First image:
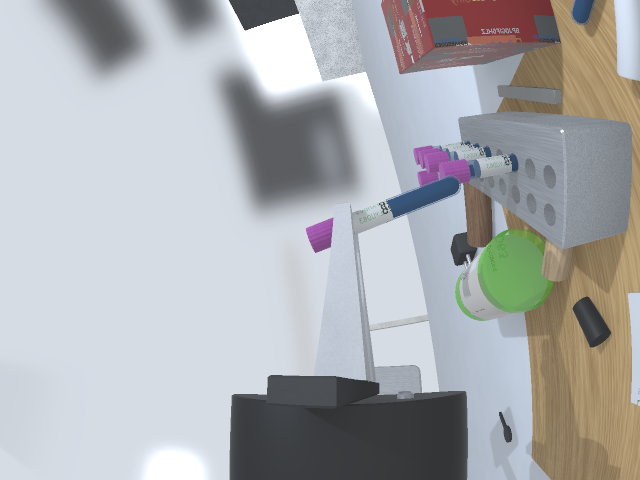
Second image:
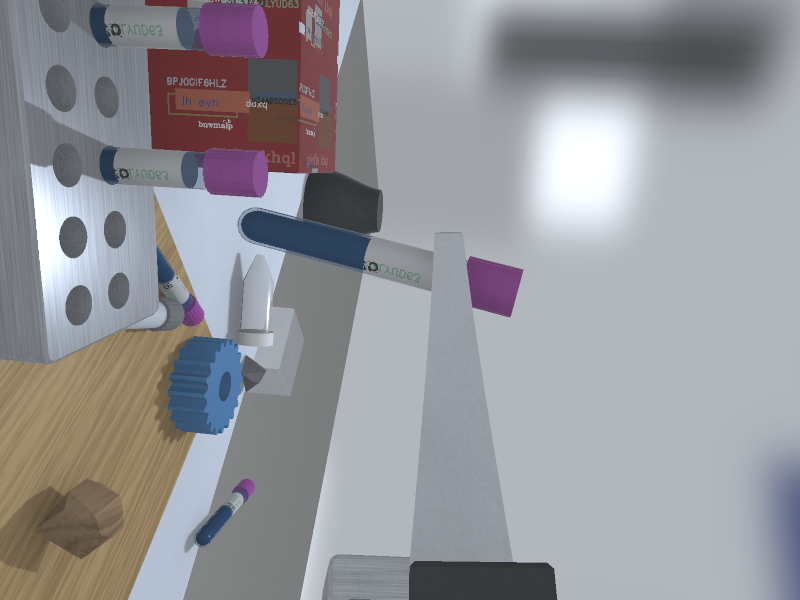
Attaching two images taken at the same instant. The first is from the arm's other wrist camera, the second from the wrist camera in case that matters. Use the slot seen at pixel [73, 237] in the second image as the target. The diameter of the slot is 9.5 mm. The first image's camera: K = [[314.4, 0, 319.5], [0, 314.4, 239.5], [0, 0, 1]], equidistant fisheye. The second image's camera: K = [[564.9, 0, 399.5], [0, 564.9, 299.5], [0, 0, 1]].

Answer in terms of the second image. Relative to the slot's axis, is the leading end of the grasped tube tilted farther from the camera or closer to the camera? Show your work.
If it were straight, the grasped tube would be seen about 69° from end-on
It's seen about 62° from end-on
Its back end leans 69 - 62 = 7° closer to the camera, so its leading end points farther from the camera
Final answer: farther
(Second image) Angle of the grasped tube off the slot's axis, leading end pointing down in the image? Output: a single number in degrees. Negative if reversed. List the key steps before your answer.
Leading end at (240, 221)
50 mm back along its center line: (438, 273)
If it were straight, that would be at (446, 235)
The difference has a component of 37.5 px down in the image
At about 4.35 px/mm, that's 37.5 / 4.35 = 8.6 mm
Its back end leans asin(8.6 / 50) = 10° that way, so its leading end points up in the image
Final answer: -10
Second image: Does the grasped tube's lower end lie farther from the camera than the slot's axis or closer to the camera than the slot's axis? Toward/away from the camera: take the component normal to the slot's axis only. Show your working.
The second image: leading end at (240, 221), slot at (73, 237)
The first image: leading end at (459, 182), slot at (531, 203)
Let g be the gap along the axis, d the offset away from the second image's camera, and s the offset downward in the second image
s ≈ -6.5 mm
In the second image it looks 34.9 mm out along the axis: 0.82 g + 0.58 d + 0.02 s = 34.9
In the first image it looks -14.7 mm across the axis (down is positive): -0.87 d + 0.5 s = -14.7
Solving: g = 33.4 mm, d = 13.2 mm
Final answer: farther
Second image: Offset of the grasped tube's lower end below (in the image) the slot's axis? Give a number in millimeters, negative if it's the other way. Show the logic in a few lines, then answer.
Leading end at (240, 221), slot at (73, 237)
Gap along the axis ≈ 33.5 mm
Pushed straight in, it lands at (109, 212)
Its miss has a component of 27.4 px up in the image
Scale that way ≈ 4.24 px/mm
Offset = 27.4 / 4.24 = 6.5 mm
Final answer: -6.5
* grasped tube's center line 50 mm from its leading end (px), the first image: (352, 224)
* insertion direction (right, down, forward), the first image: [0.97, -0.19, -0.18]
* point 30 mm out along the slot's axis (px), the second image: (201, 246)
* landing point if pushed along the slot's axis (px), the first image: (525, 171)
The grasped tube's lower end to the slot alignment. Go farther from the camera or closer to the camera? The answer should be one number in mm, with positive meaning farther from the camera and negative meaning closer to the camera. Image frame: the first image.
0.2
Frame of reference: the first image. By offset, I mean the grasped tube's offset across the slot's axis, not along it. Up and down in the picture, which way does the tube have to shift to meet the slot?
Down
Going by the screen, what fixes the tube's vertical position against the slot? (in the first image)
Bring it lower
